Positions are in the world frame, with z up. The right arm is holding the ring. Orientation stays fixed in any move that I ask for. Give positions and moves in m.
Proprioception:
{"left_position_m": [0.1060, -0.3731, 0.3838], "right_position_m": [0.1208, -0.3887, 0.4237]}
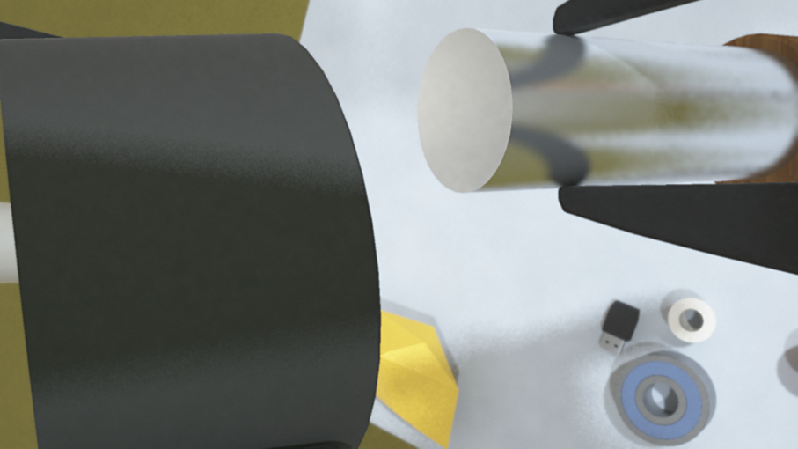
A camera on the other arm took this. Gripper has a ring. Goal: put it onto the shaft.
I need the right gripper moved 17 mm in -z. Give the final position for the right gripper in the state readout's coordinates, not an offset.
[0.1208, -0.3887, 0.4067]
